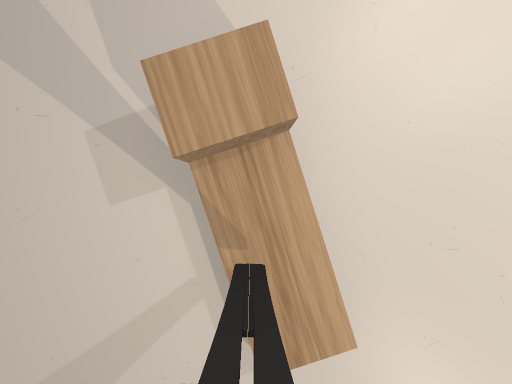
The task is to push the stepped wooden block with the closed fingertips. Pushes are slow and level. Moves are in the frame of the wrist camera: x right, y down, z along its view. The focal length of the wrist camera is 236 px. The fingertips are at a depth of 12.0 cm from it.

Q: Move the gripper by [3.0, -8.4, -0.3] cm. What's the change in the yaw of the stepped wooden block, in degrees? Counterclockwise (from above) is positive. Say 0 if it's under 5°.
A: 0
